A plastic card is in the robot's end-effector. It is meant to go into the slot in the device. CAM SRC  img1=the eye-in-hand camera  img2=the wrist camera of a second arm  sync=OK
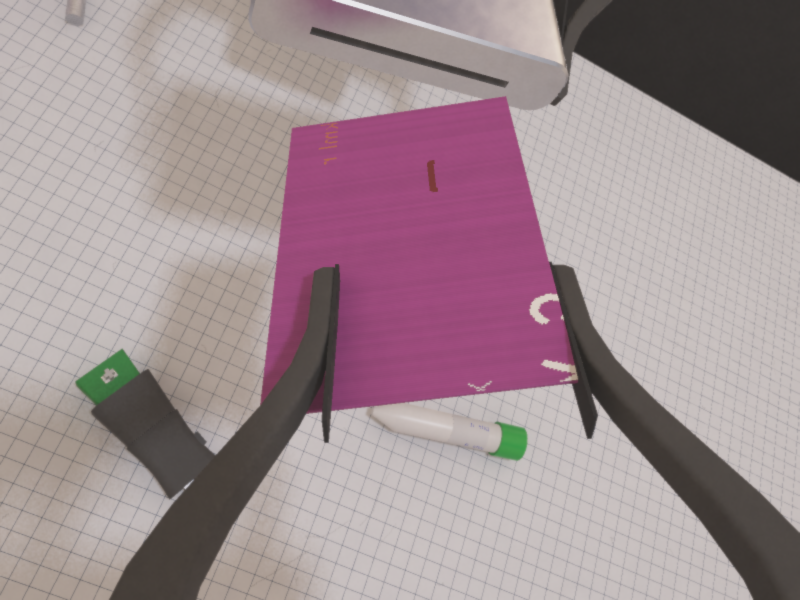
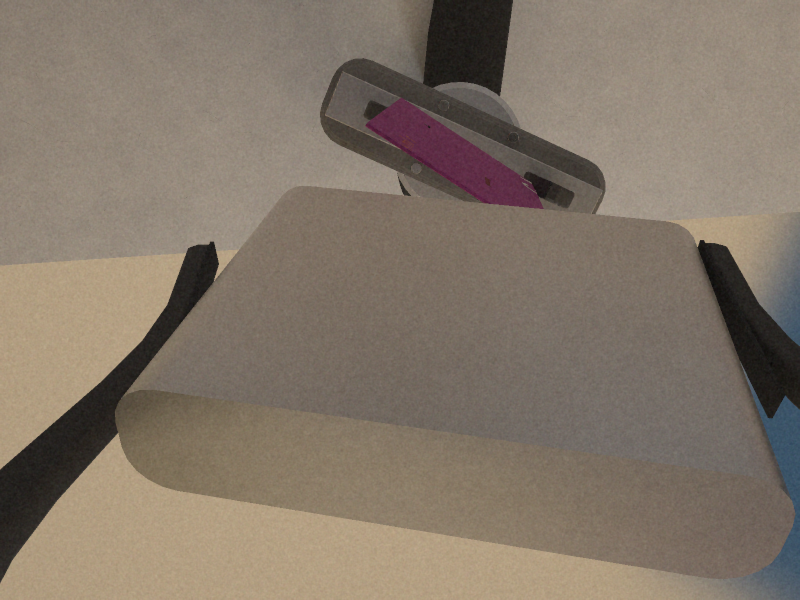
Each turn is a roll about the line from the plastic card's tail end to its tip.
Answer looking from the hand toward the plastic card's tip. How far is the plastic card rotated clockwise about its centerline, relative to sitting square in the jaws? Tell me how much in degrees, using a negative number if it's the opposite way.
-8
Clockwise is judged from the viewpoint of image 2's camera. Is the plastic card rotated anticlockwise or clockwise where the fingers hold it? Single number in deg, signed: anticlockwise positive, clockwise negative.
-8
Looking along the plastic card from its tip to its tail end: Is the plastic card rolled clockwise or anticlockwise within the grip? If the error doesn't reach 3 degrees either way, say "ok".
clockwise
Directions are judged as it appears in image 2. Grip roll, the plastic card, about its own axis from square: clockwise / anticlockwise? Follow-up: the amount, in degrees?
8 degrees clockwise
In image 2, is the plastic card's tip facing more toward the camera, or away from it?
toward
